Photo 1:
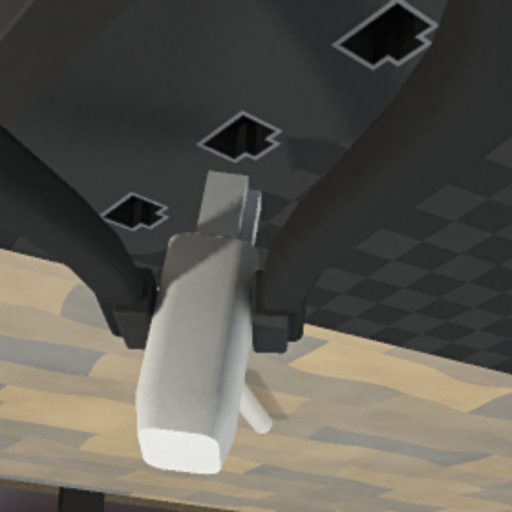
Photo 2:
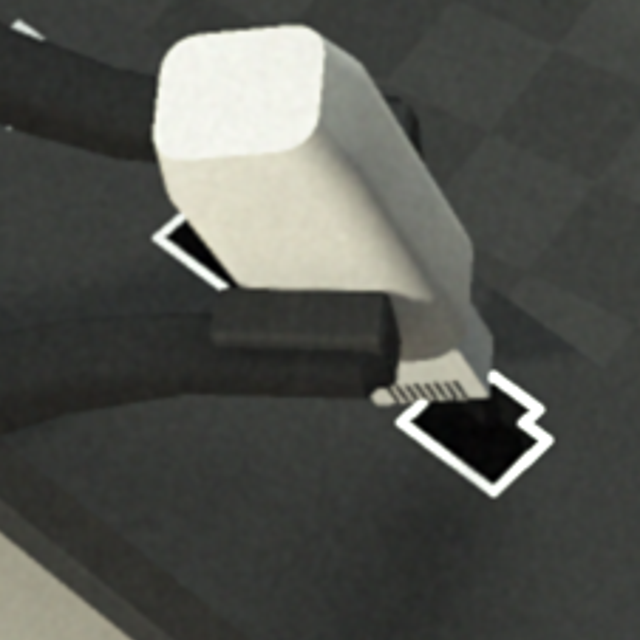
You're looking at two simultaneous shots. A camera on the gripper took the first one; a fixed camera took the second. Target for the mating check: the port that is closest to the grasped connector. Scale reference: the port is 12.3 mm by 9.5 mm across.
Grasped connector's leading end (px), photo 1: (229, 195)
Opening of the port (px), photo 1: (238, 137)
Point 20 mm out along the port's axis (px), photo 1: (234, 239)
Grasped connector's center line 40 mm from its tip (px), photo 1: (190, 396)
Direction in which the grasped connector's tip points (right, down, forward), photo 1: [0.12, -0.90, 0.42]
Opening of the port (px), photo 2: (474, 431)
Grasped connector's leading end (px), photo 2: (436, 372)
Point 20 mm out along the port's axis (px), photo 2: (447, 321)
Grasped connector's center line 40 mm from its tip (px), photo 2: (283, 155)
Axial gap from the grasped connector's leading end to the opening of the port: 12.7 mm
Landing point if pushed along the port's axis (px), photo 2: (453, 440)
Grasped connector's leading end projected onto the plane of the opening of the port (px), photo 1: (232, 130)
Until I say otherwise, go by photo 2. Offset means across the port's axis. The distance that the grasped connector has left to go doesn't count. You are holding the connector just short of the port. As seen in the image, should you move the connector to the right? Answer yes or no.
Yes
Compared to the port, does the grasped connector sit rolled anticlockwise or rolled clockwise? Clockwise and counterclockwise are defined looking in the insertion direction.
Anticlockwise
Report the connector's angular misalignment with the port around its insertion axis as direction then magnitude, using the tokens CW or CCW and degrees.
CCW 38.7
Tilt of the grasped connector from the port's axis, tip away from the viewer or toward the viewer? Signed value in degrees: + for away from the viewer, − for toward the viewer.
2.6
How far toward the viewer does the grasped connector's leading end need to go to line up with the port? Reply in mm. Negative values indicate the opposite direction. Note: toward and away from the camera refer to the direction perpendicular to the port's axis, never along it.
-0.5
